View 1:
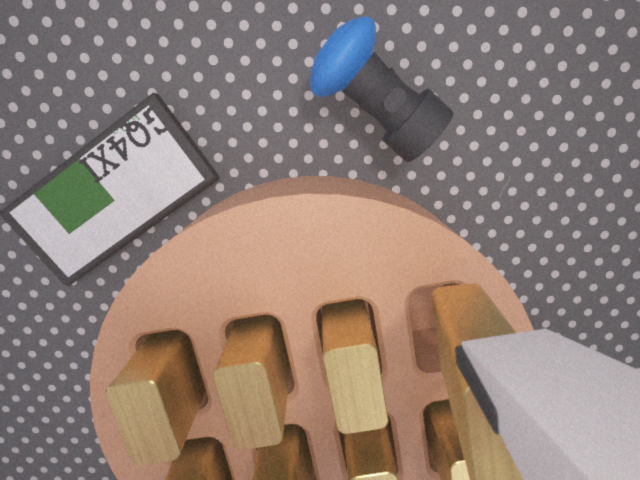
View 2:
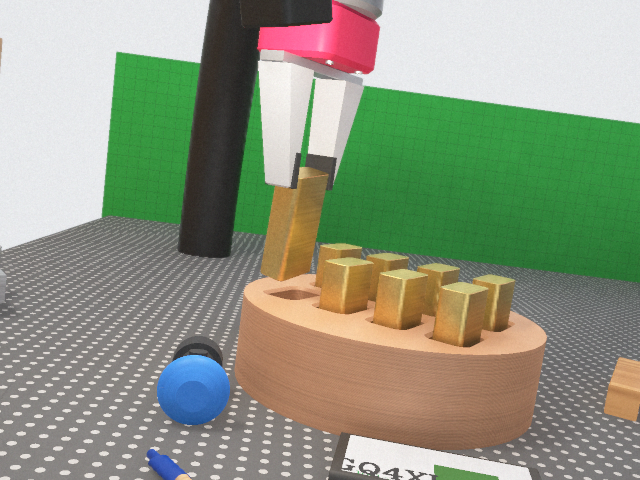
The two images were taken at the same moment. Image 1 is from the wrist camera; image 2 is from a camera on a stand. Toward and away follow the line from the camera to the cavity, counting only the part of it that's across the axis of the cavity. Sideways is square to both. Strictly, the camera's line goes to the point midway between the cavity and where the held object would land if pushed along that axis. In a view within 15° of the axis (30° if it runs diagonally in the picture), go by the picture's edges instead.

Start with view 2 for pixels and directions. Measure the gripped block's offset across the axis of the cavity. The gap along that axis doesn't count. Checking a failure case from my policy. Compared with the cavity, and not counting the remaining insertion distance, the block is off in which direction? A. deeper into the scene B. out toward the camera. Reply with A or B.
B

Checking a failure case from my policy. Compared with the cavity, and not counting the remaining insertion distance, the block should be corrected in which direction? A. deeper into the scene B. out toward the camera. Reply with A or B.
A

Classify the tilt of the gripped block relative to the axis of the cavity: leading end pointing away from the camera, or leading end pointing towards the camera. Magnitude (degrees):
away, 11°

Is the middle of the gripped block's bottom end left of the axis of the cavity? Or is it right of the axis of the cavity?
left
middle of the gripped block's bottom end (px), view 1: (461,329)
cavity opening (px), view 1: (442,332)
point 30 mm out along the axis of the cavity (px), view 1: (468,375)
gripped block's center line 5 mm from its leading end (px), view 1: (464,335)
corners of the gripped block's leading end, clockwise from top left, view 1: (430,287), (482,281), (492,370), (441,374)
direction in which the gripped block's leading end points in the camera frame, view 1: [0.16, -0.18, 0.97]
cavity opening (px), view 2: (294,292)
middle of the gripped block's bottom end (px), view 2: (285,271)
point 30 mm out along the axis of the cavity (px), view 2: (300,248)
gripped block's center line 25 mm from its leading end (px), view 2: (292,236)
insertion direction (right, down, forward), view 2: [-0.13, 0.98, 0.13]
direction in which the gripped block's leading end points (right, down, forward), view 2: [-0.19, 0.93, 0.31]
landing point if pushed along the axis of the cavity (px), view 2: (282,292)
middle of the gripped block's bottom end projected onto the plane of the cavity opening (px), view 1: (449,312)

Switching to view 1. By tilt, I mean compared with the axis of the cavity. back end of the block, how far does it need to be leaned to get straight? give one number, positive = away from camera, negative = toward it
+10°

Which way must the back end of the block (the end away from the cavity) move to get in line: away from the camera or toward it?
Away from the camera
